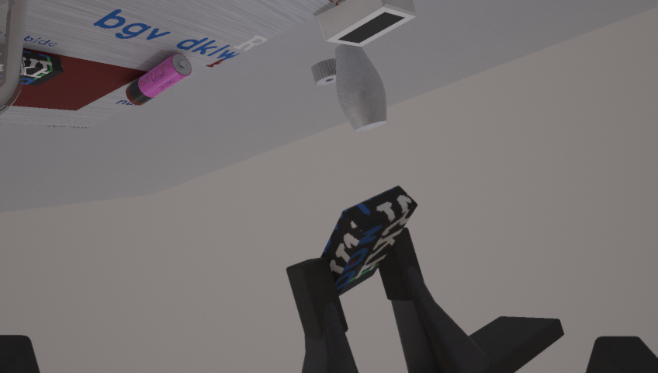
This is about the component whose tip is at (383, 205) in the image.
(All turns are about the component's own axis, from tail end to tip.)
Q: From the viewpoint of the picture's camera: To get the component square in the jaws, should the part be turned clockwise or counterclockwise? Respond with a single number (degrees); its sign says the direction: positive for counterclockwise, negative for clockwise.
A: -7

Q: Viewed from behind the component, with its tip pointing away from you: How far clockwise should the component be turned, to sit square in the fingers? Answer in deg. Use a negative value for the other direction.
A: -7
